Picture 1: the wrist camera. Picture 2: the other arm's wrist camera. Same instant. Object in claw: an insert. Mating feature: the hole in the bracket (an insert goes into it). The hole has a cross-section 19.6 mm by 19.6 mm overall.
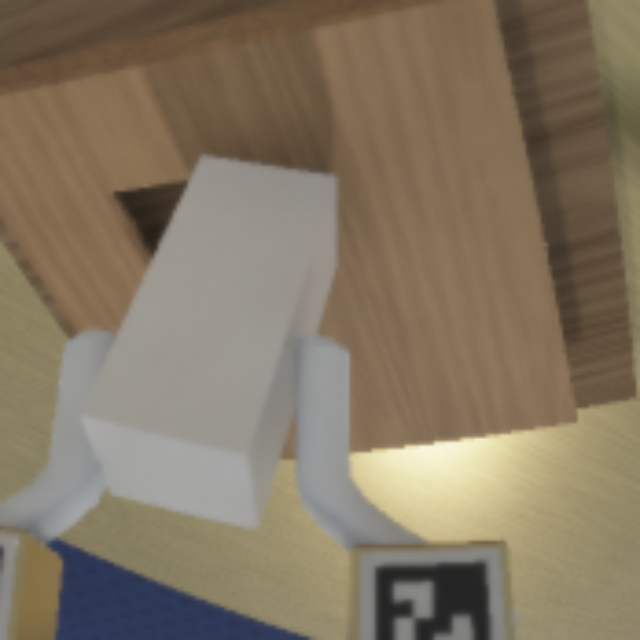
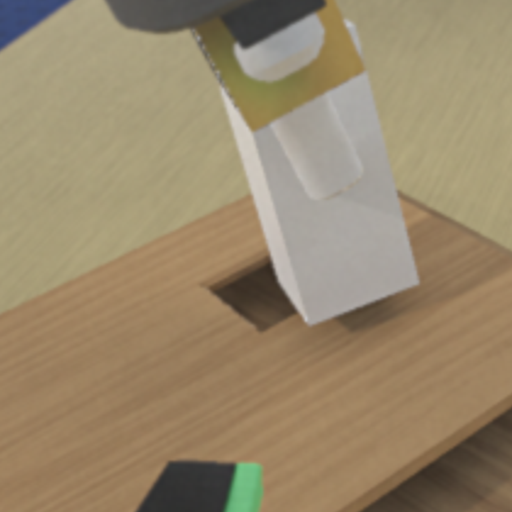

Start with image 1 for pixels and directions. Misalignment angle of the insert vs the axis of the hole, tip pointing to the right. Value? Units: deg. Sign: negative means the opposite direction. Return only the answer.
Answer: 8.2

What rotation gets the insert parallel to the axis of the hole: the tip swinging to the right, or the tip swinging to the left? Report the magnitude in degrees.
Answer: left, 8.2°

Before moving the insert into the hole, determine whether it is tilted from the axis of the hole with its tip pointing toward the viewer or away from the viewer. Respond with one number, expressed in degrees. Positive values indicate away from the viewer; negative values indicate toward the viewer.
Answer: -3.9

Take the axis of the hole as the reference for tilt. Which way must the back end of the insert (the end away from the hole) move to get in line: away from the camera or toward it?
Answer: Toward it

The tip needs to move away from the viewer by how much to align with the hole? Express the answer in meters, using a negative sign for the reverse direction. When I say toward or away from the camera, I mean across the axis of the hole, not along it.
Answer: 0.0113

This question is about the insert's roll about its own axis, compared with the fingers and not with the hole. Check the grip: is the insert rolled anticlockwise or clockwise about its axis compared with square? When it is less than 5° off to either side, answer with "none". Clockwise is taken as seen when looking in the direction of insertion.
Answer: none

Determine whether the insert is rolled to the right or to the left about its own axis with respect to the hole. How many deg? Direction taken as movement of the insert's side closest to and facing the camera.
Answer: right, 16.5°
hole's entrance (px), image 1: (192, 232)
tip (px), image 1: (270, 213)
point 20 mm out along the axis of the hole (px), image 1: (169, 331)
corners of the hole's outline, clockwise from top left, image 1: (111, 196), (229, 177), (271, 266), (159, 281)
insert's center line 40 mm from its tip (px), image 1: (184, 446)
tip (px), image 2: (347, 282)
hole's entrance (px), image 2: (279, 280)
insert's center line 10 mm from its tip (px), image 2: (332, 230)
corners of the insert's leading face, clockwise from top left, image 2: (279, 281), (380, 244), (419, 283), (309, 326)
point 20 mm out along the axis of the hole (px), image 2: (257, 183)
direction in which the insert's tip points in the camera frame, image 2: [0.21, 0.90, 0.38]
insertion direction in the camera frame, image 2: [0.12, 0.86, 0.50]
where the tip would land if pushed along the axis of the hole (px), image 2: (350, 301)
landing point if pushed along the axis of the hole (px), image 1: (273, 195)

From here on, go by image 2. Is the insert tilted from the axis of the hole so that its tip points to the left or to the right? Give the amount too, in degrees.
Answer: right, 3.8°

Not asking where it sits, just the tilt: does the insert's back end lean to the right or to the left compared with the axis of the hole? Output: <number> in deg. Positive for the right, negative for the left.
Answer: -3.8

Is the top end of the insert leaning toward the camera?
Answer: No

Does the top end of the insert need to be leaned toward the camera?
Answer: Yes
